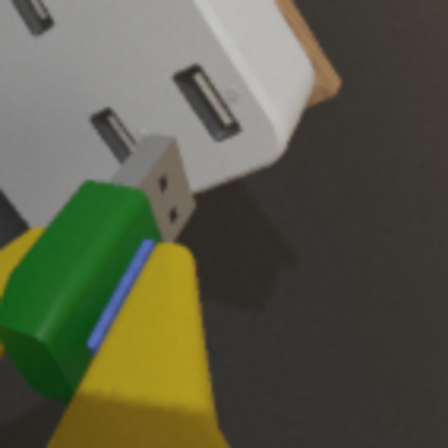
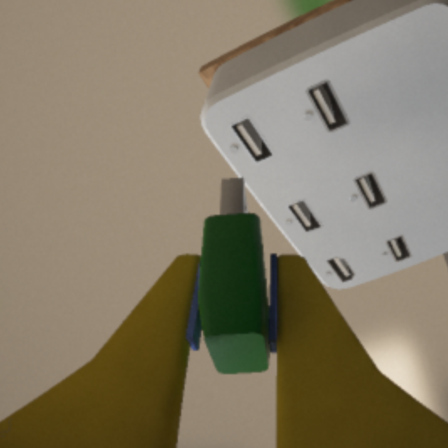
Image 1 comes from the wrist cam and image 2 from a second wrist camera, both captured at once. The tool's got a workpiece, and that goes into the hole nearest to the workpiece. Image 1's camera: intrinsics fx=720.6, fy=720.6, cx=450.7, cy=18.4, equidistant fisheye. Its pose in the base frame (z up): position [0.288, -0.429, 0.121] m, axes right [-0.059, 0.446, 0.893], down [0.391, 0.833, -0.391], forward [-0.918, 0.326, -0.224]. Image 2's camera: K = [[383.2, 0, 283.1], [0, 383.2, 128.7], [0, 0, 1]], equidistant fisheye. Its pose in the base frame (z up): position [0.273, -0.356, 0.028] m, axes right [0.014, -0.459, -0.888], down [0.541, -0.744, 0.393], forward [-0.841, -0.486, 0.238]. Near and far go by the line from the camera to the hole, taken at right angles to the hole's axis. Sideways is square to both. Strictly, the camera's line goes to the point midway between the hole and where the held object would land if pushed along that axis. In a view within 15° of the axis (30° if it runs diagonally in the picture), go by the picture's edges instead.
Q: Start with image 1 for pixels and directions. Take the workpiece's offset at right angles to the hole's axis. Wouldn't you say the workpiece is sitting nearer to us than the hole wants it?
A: Yes
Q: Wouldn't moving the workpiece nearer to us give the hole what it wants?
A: No
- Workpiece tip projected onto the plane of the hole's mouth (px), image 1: [220, 98]
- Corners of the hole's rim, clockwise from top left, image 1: [174, 77], [197, 66], [239, 129], [217, 139]
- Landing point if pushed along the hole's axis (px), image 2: [242, 144]
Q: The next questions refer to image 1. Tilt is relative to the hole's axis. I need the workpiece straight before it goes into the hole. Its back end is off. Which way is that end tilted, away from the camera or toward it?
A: Away from the camera.
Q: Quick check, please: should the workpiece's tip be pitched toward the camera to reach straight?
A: No
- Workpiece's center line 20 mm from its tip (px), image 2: [236, 277]
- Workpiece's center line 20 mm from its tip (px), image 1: [99, 273]
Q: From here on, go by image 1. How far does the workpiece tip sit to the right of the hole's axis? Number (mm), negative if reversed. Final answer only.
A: 1.3
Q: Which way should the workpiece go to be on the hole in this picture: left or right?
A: left
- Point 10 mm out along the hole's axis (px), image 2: [250, 166]
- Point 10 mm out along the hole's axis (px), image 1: [183, 137]
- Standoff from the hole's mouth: 19.8 mm
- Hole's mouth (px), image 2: [252, 141]
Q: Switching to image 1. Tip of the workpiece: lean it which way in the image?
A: Left
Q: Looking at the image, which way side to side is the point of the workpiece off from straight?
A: Right
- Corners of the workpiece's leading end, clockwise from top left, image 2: [221, 178], [244, 176], [249, 221], [228, 223]
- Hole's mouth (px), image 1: [207, 103]
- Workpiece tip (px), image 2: [235, 201]
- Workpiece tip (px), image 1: [172, 170]
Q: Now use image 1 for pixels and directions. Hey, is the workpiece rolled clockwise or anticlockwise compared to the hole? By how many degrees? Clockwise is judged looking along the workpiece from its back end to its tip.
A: Clockwise, 25.5°
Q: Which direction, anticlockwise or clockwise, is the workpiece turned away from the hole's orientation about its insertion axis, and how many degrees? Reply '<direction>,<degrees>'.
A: clockwise,25.5
